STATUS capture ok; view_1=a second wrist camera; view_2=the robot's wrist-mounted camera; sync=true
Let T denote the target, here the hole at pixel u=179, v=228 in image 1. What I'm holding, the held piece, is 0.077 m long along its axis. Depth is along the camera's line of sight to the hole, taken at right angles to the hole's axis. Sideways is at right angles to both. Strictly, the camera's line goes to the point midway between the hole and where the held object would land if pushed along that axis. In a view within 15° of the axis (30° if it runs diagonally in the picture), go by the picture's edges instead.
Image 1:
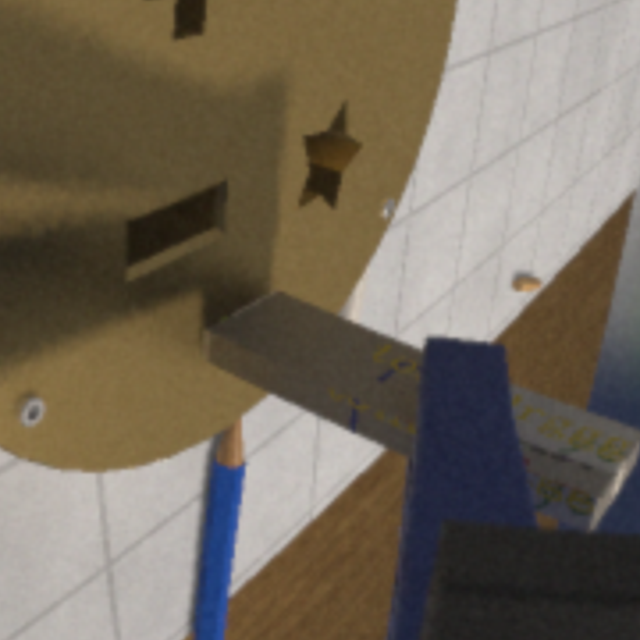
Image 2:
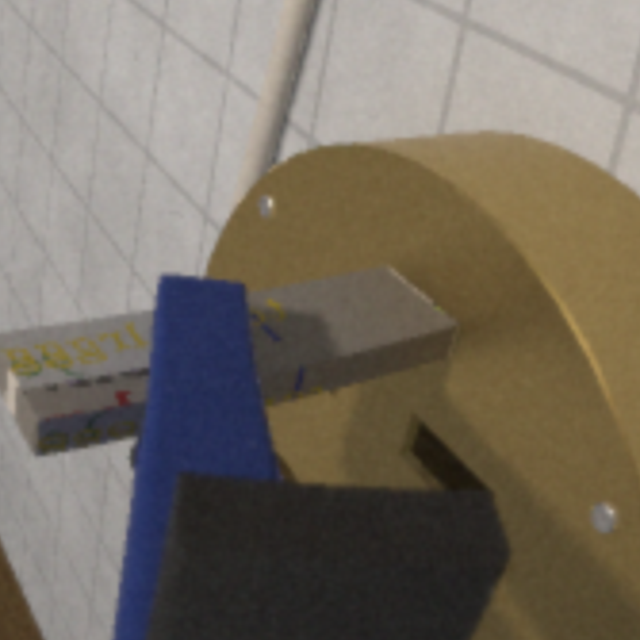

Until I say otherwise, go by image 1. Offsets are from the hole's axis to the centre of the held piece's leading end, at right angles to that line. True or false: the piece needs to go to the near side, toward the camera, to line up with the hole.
True

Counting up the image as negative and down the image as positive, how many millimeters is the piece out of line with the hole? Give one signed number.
+11 mm

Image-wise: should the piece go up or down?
Up

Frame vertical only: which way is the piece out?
Toward the bottom

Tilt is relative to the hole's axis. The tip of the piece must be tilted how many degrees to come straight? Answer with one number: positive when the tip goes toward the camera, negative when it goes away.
+2°

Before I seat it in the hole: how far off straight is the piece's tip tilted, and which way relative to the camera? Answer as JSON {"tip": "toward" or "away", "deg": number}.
{"tip": "away", "deg": 2}

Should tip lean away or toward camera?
toward
